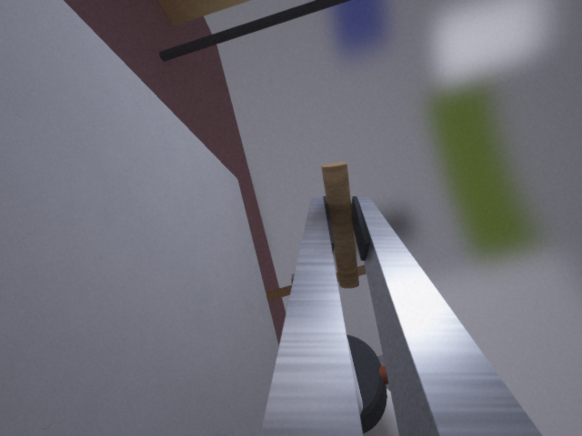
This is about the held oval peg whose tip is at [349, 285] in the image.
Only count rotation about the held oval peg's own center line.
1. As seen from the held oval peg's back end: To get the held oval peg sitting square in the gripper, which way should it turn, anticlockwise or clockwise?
anticlockwise

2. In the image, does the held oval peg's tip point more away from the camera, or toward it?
away

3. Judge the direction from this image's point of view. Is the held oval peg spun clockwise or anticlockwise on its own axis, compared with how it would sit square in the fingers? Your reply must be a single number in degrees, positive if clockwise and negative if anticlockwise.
6
